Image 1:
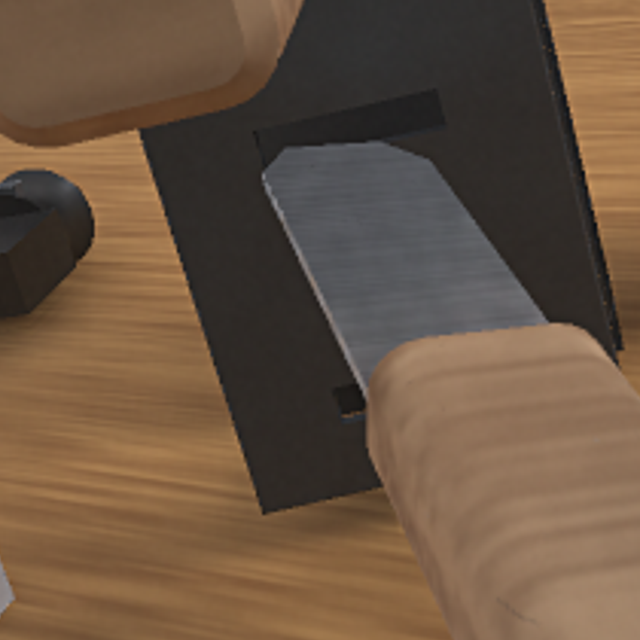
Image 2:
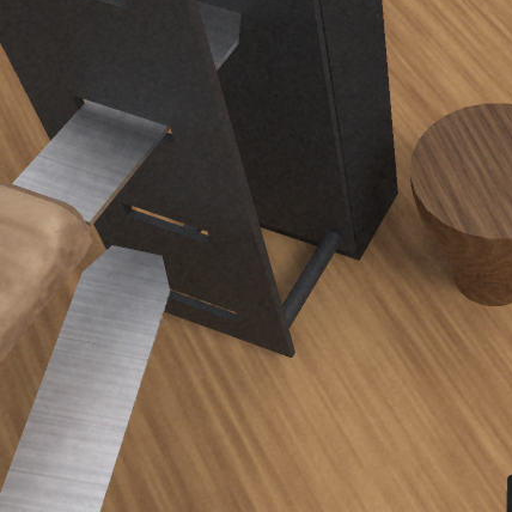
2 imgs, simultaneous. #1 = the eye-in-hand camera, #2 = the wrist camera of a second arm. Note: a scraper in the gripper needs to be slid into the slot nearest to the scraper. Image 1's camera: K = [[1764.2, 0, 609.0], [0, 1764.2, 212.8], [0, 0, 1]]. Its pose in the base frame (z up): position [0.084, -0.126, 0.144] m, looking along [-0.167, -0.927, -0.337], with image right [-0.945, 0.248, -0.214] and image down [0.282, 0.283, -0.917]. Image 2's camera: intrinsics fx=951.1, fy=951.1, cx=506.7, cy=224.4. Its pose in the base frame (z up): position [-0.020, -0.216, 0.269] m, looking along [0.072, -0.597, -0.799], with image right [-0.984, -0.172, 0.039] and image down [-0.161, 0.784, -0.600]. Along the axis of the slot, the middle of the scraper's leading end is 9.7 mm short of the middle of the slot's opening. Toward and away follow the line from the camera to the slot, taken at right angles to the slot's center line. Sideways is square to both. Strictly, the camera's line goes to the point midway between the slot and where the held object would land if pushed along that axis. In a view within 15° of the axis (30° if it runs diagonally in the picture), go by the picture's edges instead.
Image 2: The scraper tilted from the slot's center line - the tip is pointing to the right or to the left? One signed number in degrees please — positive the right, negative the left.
-16

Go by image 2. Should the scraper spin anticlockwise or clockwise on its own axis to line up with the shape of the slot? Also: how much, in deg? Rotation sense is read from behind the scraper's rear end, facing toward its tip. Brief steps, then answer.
Across its tip, its midline runs from x=112, y=245 to x=162, y=256
Matched to the slot, that would run from x=113, y=248 to x=161, y=253
So it's rolled about 15° clockwise
Final answer: 15 degrees anticlockwise

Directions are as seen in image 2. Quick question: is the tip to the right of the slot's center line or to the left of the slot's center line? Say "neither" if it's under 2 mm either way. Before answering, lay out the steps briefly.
Tip at x=137, y=251, slot at x=166, y=223
Gap along the axis ≈ 9.7 mm
Pushed straight in, it lands at x=161, y=219
Its miss has a component of 6.8 px to the left
Scale that way ≈ 4.47 px/mm
Offset = 6.8 / 4.47 = 1.5 mm
Final answer: neither
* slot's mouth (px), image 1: x=350, y=129
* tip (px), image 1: x=333, y=147
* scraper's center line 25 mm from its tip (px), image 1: x=382, y=228
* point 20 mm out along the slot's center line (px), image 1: x=338, y=181
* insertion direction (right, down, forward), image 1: [-0.07, -0.33, 0.94]
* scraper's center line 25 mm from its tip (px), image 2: x=102, y=353
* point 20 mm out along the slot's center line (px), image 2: x=116, y=290
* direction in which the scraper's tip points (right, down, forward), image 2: [0.10, -0.86, 0.50]
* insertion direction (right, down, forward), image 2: [0.35, -0.74, 0.57]
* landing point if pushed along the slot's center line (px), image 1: x=339, y=123
